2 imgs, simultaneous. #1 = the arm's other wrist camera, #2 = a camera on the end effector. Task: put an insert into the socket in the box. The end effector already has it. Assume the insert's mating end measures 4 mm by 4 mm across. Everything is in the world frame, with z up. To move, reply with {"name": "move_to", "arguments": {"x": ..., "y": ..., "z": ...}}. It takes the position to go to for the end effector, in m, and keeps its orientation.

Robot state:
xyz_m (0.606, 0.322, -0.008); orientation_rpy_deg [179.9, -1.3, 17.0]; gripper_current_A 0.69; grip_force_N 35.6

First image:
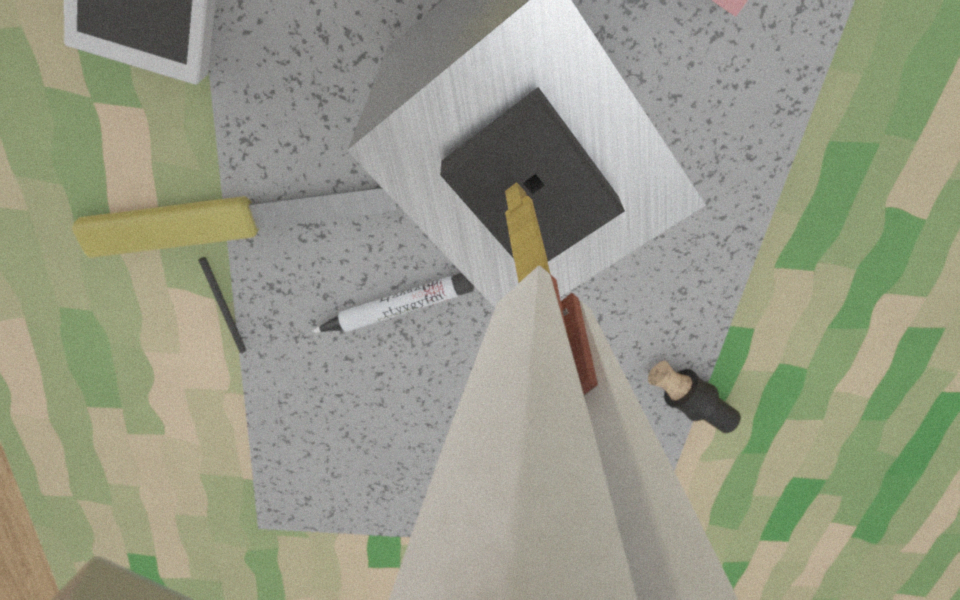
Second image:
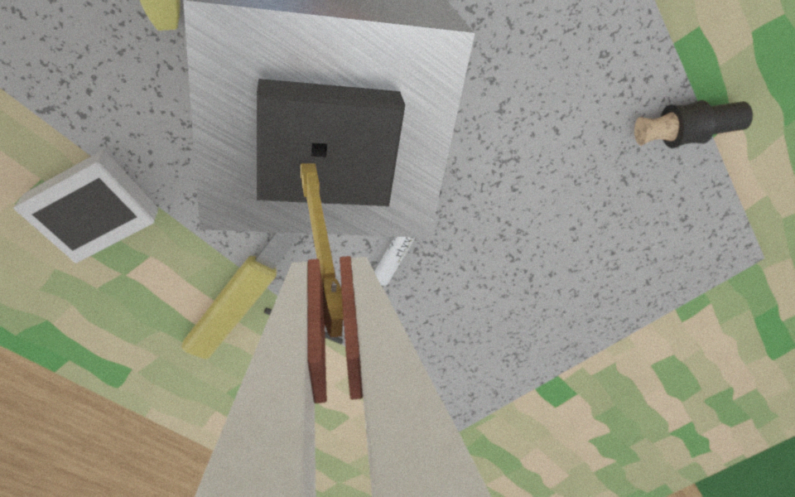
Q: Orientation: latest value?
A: [179.9, -1.3, 17.0]

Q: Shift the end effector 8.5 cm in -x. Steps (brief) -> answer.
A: Now at (0.606, 0.322, -0.008)
Move by (-0.085, 0.000, 0.000)
x: 0.606 - 0.085 = 0.521
y: 0.322 + 0.000 = 0.322
z: -0.008 + 0.000 = -0.008
Answer: {"name": "move_to", "arguments": {"x": 0.521, "y": 0.322, "z": -0.008}}
